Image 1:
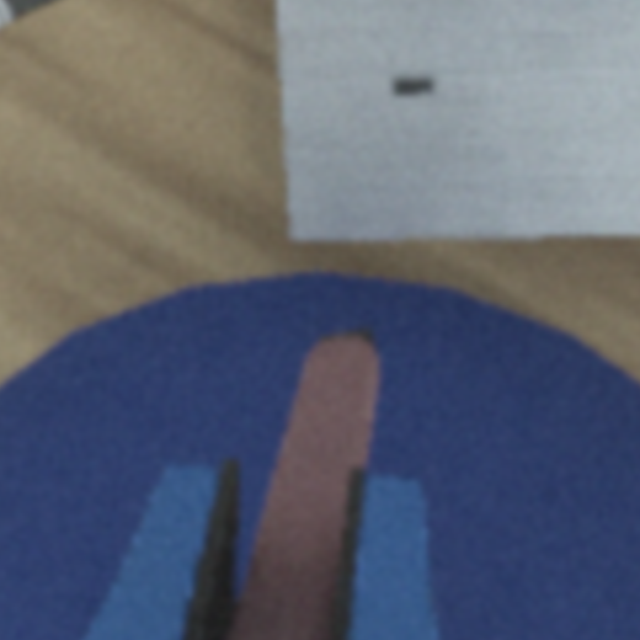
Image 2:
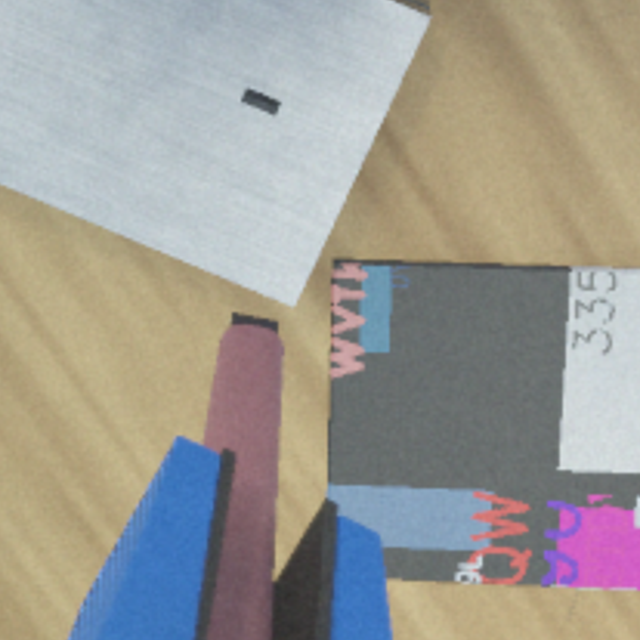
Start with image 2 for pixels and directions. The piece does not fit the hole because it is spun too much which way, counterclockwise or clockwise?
counterclockwise

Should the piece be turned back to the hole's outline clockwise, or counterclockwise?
clockwise

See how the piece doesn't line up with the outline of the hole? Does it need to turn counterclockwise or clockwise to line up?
clockwise

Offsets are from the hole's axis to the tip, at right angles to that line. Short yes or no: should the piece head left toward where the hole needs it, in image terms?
Yes

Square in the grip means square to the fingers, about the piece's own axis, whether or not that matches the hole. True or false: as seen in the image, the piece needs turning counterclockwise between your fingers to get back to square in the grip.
False

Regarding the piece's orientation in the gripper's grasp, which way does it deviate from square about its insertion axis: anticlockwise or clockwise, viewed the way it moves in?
Anticlockwise

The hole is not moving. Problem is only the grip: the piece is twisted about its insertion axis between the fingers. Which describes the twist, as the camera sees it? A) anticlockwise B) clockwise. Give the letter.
A

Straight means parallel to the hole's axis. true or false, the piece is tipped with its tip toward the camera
true

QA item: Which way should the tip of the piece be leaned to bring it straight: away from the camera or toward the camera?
The tip should be leaned 1.7° away from the camera.

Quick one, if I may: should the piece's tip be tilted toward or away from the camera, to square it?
Away
